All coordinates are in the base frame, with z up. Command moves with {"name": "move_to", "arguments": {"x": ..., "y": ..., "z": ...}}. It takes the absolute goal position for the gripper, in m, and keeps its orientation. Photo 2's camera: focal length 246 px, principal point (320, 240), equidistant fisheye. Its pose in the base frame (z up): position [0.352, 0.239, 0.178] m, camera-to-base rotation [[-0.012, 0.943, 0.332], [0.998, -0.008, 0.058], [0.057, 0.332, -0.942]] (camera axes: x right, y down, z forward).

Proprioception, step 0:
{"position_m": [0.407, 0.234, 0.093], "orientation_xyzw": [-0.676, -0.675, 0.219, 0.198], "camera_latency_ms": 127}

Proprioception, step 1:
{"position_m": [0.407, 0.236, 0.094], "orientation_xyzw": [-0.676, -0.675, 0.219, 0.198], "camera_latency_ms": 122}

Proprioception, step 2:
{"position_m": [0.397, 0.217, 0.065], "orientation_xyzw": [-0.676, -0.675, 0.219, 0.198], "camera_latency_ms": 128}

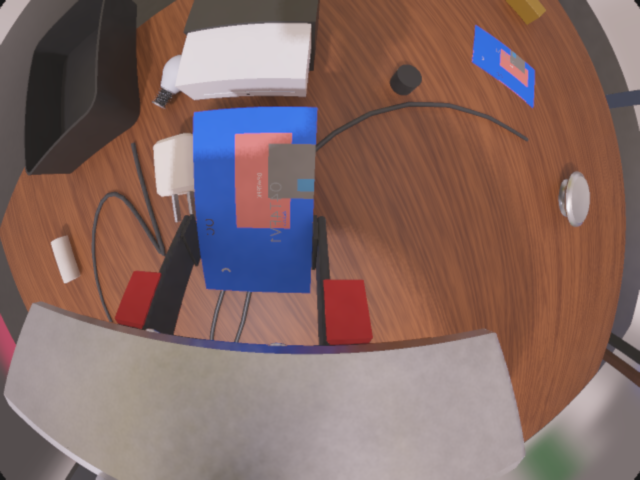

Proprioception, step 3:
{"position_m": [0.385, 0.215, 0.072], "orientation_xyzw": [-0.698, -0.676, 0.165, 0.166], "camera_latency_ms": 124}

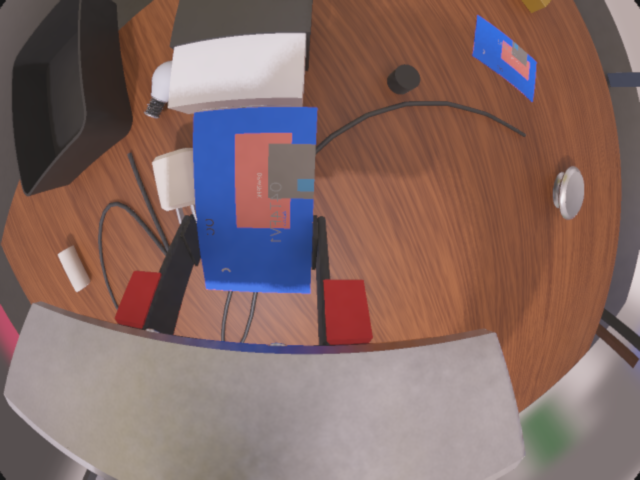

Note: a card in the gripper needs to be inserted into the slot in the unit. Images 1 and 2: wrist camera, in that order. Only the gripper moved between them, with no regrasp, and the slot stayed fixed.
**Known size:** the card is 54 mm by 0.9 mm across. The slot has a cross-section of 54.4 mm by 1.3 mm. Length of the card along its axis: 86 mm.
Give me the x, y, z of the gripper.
[0.385, 0.215, 0.072]
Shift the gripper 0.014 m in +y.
{"name": "move_to", "arguments": {"x": 0.385, "y": 0.229, "z": 0.072}}
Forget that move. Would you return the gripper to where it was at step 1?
{"name": "move_to", "arguments": {"x": 0.407, "y": 0.236, "z": 0.094}}
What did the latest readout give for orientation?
[-0.698, -0.676, 0.165, 0.166]
